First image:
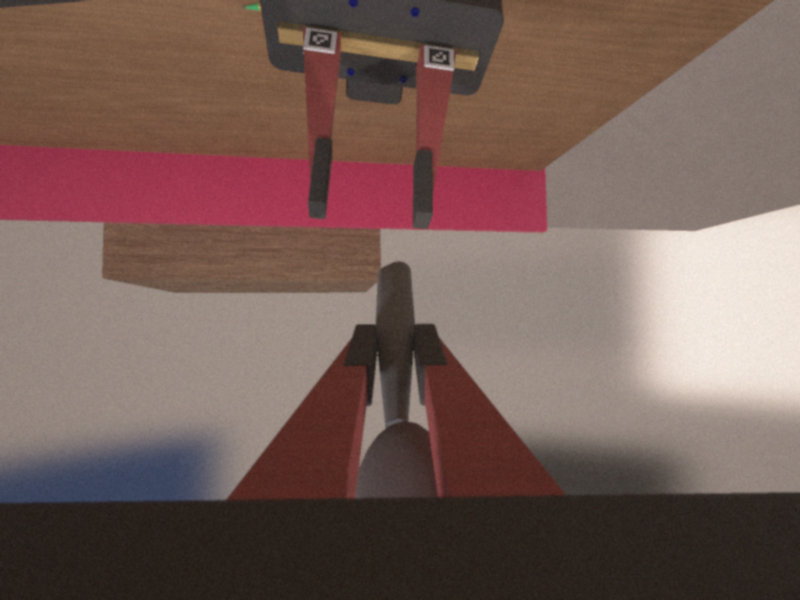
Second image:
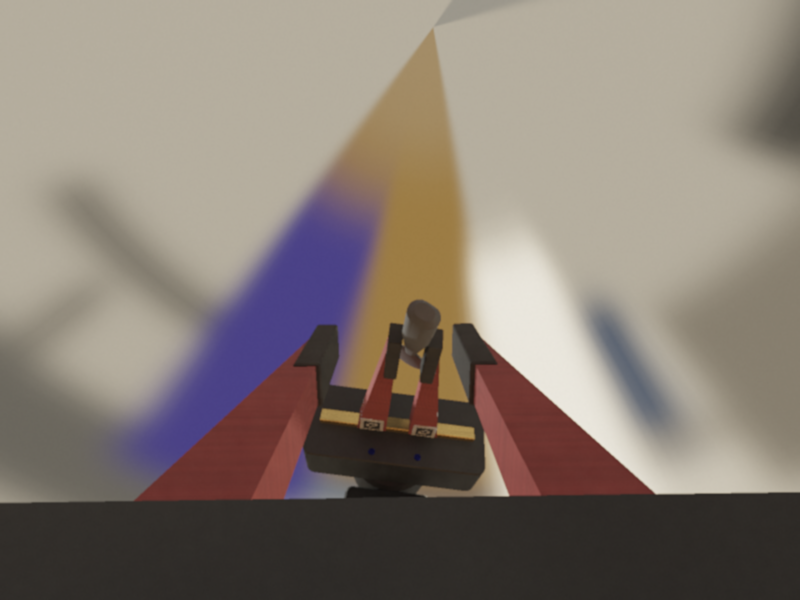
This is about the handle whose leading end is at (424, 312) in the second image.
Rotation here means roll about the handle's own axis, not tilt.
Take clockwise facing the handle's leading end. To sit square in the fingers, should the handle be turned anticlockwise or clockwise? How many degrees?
Anticlockwise, 27°

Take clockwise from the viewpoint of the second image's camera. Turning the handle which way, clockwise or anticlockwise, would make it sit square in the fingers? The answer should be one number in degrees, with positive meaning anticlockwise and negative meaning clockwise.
27
